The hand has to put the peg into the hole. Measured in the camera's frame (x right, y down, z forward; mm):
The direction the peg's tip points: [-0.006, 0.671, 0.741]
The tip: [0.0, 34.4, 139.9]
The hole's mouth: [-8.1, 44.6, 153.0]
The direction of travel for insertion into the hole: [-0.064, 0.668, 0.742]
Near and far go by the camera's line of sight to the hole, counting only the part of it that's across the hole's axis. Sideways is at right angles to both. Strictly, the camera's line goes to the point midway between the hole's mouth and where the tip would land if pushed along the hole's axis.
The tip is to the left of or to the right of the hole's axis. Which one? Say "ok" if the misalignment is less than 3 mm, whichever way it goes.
Right

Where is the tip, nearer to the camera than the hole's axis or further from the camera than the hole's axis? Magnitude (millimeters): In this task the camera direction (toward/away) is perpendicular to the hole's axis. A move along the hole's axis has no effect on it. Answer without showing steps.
Nearer, 0.7 mm

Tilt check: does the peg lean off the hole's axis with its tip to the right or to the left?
Right
